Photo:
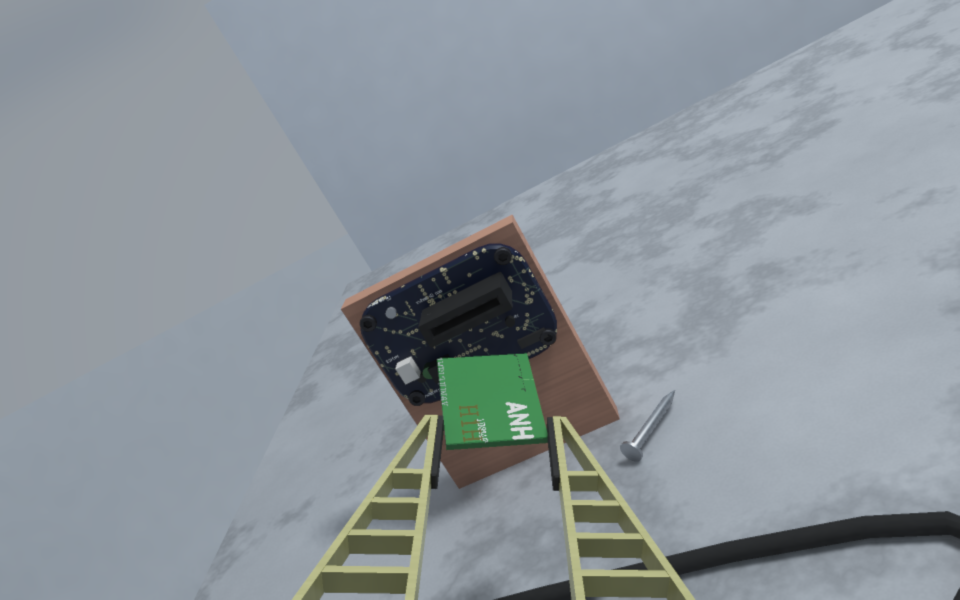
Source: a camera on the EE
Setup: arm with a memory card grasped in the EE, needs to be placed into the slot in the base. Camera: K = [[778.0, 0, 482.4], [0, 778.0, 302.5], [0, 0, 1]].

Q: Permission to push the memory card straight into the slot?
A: No. Tilt the memory card's rear end 9° left and 11° to the near side, pivoting on its leading end. Roll it 29° counterclockwise, as seen from its rear end. Shift the memory card 6.2 mm left and 8.2 mm to the far side. Then slide it straight in.

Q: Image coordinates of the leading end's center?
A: (482, 358)

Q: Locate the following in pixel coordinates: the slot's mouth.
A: (464, 317)

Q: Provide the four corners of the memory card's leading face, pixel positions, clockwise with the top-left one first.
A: (437, 358), (526, 353), (526, 359), (437, 364)

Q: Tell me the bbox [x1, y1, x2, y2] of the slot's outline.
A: [429, 298, 500, 337]

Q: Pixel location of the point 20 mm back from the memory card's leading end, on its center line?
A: (491, 409)

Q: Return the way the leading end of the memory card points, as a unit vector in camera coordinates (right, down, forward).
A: [-0.11, -0.56, 0.82]

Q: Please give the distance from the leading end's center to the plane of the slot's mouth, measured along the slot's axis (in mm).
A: 43.7

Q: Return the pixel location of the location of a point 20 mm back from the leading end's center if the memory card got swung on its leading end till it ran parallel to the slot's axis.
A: (479, 396)

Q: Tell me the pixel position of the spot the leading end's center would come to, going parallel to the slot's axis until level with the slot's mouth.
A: (486, 296)
